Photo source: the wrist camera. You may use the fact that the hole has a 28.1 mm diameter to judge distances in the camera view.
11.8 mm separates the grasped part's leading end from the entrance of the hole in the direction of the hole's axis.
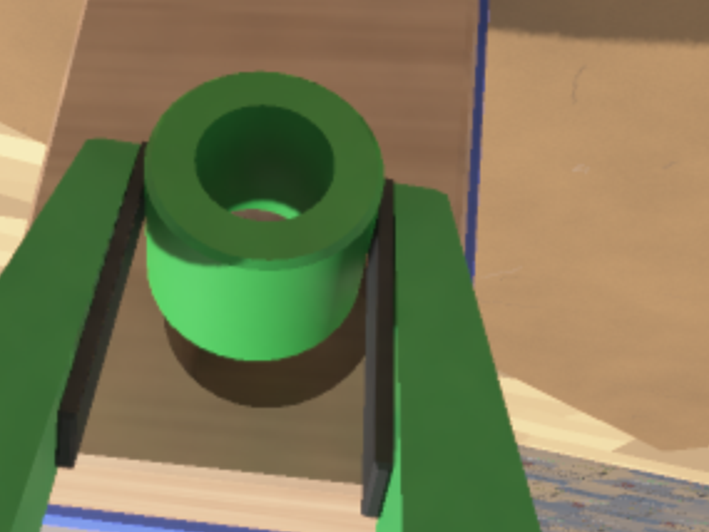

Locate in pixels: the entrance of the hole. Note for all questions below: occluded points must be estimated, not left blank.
(271, 299)

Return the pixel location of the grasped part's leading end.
(254, 261)

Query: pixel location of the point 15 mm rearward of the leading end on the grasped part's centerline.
(261, 193)

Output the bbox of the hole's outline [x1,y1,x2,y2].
[163, 200, 382, 408]

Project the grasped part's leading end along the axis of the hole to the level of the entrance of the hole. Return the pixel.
(267, 299)

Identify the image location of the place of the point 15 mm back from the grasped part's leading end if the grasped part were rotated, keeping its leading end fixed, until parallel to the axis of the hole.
(234, 205)

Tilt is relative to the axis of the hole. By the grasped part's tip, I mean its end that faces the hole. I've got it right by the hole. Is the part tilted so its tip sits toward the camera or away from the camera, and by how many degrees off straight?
Tip toward the camera, 2°

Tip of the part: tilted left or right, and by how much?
Left by 12°

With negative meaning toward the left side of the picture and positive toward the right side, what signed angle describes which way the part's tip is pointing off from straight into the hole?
-12°

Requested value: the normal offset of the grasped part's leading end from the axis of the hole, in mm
0
